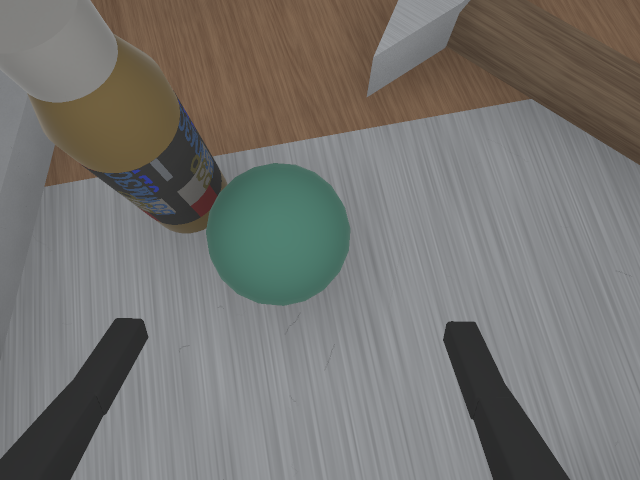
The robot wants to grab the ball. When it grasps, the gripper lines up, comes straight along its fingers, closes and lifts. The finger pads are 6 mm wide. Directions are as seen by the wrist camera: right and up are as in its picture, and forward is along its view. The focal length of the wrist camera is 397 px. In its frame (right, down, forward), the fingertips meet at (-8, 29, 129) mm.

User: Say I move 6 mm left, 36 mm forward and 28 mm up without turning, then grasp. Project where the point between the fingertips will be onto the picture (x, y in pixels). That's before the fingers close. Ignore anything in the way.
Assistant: (285, 241)

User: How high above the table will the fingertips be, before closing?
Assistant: 33 mm

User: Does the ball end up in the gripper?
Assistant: Yes.

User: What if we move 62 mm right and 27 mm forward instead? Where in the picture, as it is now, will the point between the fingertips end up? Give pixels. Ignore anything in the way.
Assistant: (456, 313)

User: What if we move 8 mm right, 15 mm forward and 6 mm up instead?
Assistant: (319, 303)

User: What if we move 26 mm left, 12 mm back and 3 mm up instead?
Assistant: (203, 327)

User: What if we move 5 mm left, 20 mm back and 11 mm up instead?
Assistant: (272, 305)
